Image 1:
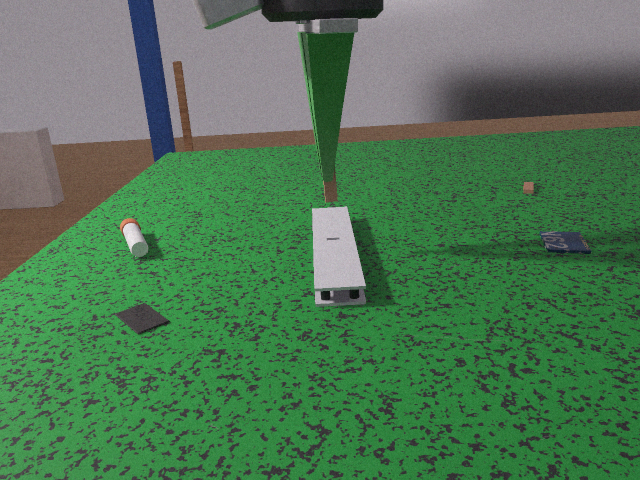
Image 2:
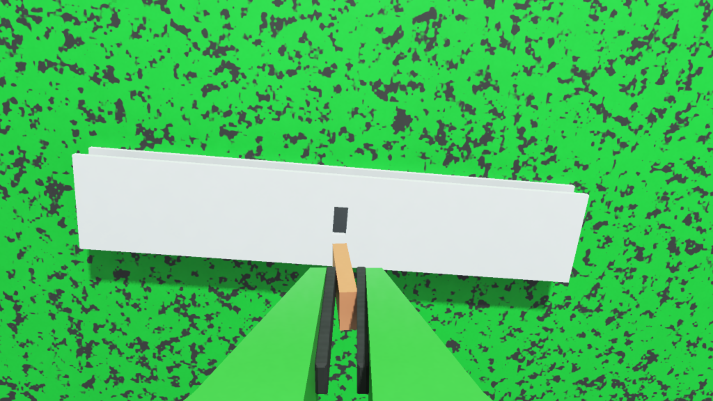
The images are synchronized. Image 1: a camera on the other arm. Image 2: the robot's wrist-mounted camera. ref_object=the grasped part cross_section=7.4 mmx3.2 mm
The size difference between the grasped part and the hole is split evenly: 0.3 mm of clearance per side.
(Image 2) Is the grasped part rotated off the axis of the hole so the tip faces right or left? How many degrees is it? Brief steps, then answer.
Tip at (339, 258)
20 mm back along its center line: (346, 300)
If it were straight, that would be at (339, 303)
The difference has a component of 7.5 px right
At about 5.42 px/mm, that's 7.5 / 5.42 = 1.4 mm
Its tail end leans asin(1.4 / 20) = 4° that way, so its tip points left
So: 4° left

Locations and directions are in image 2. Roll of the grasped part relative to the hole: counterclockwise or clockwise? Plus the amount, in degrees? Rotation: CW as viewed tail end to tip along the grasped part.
5° counterclockwise
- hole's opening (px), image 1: (333, 238)
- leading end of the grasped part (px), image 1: (331, 201)
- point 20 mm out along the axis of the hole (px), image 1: (331, 208)
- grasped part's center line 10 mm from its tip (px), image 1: (330, 185)
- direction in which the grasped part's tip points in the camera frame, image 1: [0.09, 0.95, 0.29]
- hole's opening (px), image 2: (340, 221)
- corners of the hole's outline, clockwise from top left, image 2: (334, 206), (348, 207), (346, 235), (332, 234)
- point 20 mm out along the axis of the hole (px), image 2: (339, 250)
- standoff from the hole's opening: 24.5 mm
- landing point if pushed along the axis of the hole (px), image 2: (340, 221)
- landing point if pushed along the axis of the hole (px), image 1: (333, 238)
